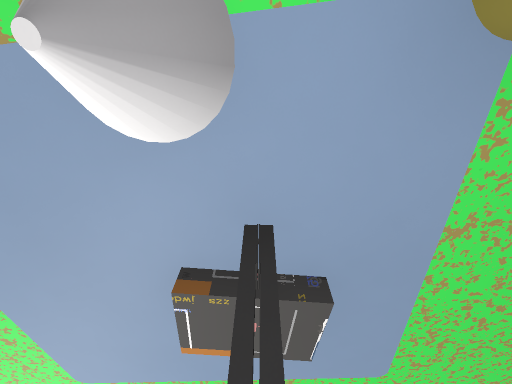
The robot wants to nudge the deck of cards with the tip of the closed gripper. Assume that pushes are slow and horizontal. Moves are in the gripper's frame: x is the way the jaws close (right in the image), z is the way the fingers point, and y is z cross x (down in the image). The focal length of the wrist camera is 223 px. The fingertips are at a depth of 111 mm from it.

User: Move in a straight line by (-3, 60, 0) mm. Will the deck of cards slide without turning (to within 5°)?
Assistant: Yes

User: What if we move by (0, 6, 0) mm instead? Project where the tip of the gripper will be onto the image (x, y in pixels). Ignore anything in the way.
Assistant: (258, 246)

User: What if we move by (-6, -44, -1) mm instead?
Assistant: (245, 153)

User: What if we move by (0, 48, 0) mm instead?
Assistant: (257, 298)
